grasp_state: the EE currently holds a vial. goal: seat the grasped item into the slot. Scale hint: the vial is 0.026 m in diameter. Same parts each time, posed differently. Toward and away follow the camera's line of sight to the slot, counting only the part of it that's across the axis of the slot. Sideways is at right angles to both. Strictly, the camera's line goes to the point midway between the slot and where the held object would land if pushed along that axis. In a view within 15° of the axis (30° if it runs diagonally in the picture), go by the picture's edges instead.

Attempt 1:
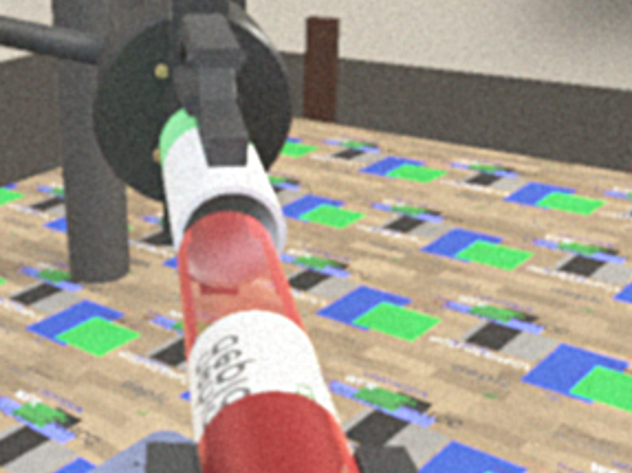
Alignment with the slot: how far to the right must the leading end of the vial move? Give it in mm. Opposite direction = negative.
2.7
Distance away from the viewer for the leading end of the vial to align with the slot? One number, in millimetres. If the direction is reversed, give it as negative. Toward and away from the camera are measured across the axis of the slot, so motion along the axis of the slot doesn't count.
-1.0
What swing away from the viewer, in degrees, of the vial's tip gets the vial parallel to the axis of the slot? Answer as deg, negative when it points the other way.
-3
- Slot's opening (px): [230, 237]
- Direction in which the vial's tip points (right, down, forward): [0.05, -0.40, 0.91]
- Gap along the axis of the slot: 9.2 mm

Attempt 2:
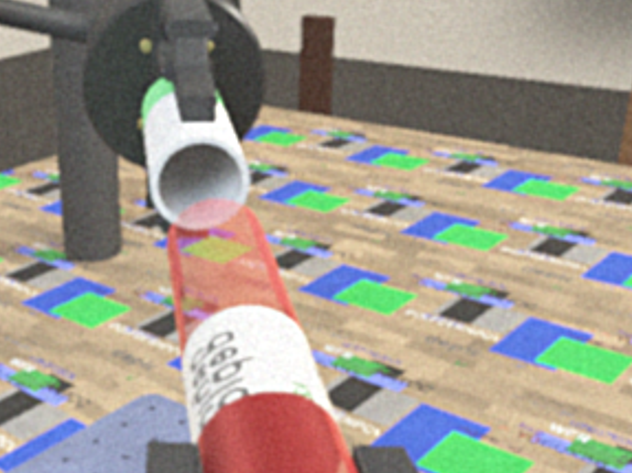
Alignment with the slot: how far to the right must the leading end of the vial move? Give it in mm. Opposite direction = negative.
0.0
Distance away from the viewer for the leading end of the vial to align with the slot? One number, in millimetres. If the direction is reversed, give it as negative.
0.0
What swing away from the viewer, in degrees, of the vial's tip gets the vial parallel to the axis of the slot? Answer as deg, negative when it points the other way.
0
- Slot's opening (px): [199, 183]
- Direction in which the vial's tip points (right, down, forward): [0.02, -0.44, 0.90]
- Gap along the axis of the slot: 48.7 mm

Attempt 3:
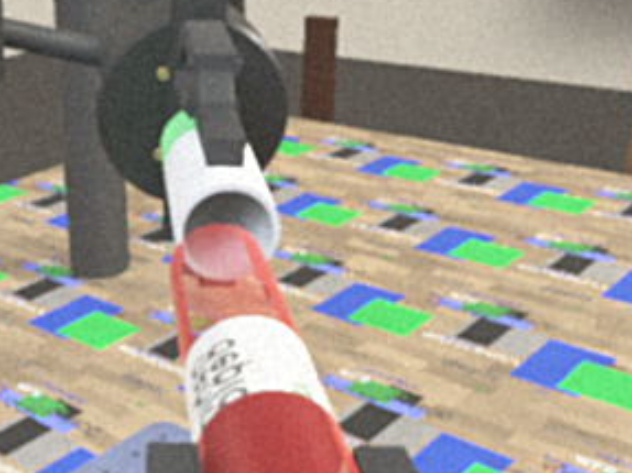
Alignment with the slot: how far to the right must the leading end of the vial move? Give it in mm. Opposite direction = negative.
5.4
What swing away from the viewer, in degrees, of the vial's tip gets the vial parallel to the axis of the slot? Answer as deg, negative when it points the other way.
-4
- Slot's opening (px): [227, 232]
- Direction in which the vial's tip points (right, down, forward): [0.03, -0.37, 0.93]
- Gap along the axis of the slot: 25.3 mm

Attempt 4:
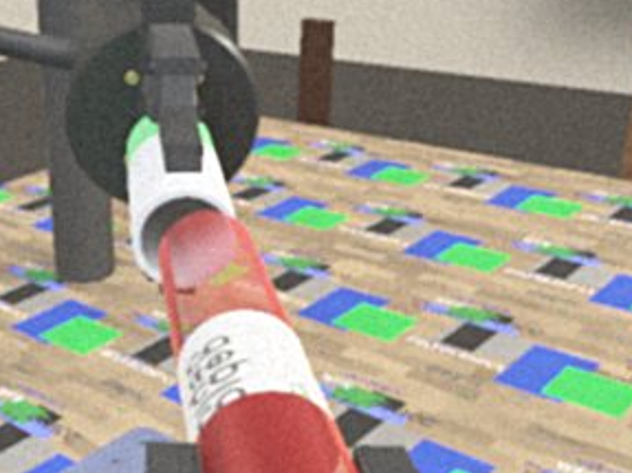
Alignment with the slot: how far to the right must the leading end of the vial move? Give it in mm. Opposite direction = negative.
-4.7
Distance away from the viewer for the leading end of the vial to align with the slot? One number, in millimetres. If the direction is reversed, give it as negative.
2.4
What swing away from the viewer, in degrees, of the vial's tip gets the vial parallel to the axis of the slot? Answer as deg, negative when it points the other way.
-2
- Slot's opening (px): [185, 239]
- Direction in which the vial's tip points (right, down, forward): [0.00, -0.41, 0.91]
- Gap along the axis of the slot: 19.9 mm

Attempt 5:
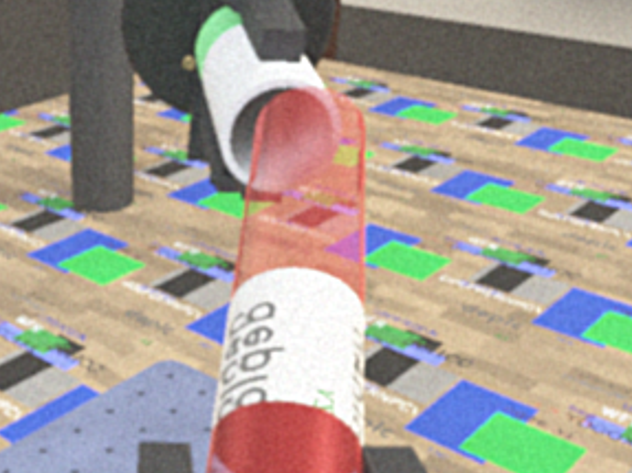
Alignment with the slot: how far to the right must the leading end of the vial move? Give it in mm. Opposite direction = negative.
-7.0
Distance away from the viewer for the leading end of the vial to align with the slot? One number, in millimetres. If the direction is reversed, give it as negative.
2.7
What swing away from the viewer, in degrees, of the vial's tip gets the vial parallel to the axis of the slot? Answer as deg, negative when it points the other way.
9
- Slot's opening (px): [281, 136]
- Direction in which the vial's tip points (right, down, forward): [0.20, -0.70, 0.68]
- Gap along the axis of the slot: 11.5 mm

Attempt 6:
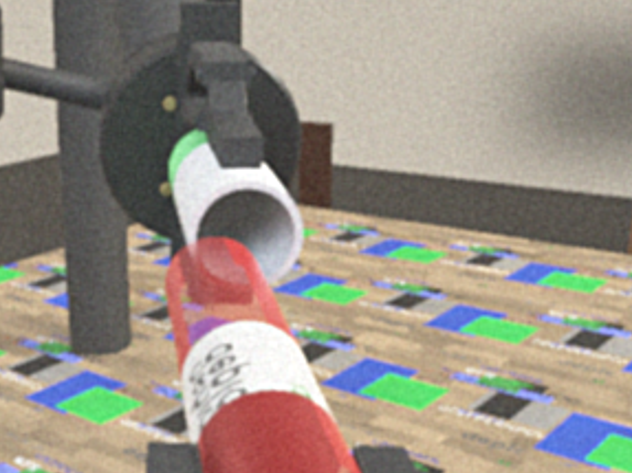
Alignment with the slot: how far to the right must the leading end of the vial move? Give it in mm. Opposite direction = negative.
12.6
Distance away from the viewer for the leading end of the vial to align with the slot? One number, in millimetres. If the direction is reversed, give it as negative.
-8.2
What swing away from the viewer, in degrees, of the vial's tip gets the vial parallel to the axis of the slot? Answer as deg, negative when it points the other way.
0
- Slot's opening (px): [245, 236]
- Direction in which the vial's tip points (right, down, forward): [0.02, -0.34, 0.94]
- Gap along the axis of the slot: 1.4 mm

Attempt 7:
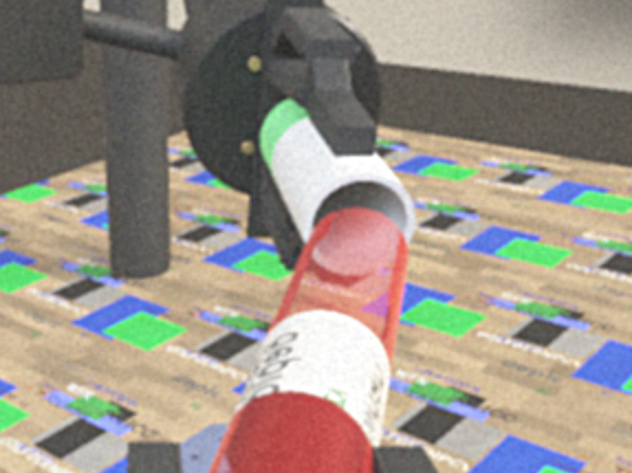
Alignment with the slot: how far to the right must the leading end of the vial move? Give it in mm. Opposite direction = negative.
4.5
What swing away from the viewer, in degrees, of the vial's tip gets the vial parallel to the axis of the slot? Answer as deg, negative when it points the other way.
-11
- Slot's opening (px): [359, 225]
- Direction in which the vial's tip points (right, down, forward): [0.35, -0.41, 0.85]
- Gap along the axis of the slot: 20.3 mm

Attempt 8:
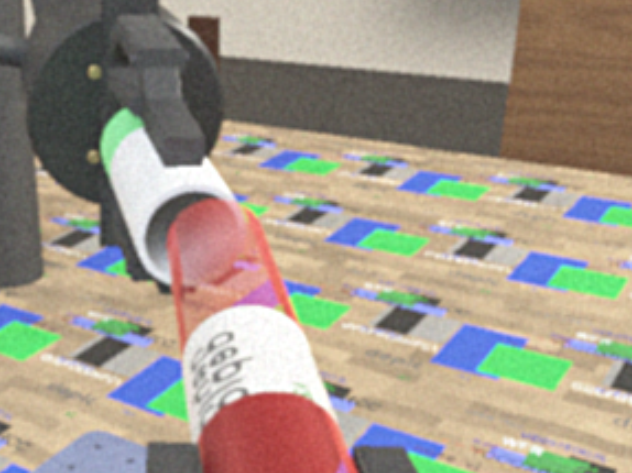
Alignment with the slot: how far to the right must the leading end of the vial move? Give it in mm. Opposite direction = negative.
-4.6
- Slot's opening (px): [191, 236]
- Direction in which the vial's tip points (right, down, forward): [0.02, -0.44, 0.90]
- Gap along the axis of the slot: 10.7 mm
